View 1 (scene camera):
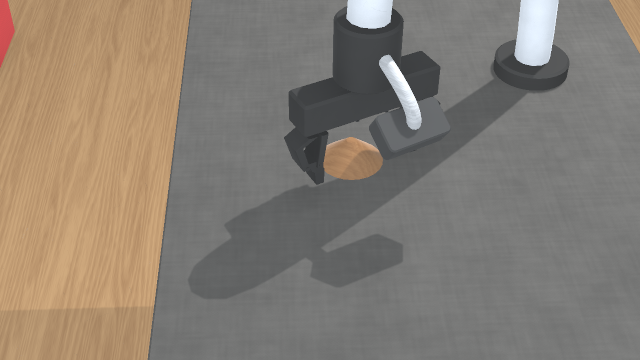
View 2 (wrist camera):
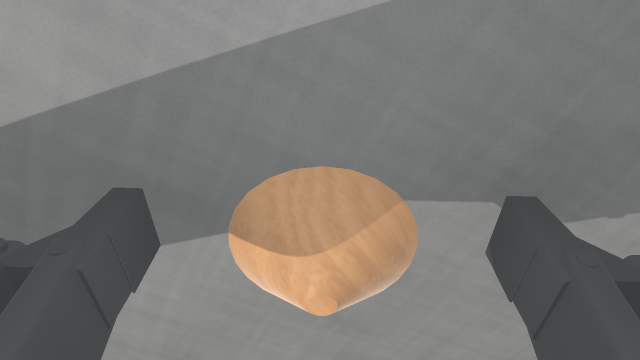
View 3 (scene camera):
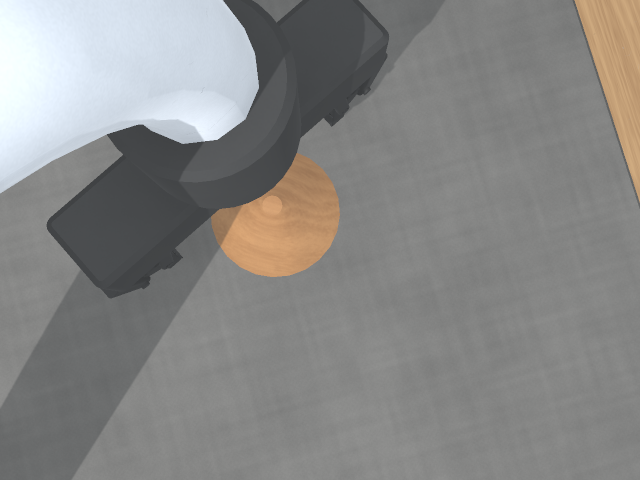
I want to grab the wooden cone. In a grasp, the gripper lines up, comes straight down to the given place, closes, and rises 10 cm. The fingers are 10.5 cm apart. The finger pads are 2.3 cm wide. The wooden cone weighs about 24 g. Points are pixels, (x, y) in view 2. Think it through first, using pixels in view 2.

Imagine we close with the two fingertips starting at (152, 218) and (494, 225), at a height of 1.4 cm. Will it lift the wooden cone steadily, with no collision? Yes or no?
Way in: clear.
The fingers overlap it by 0.6 cm from their tips.
They meet a corner or a slope.
That's too steep for friction to hold.
Answer: No
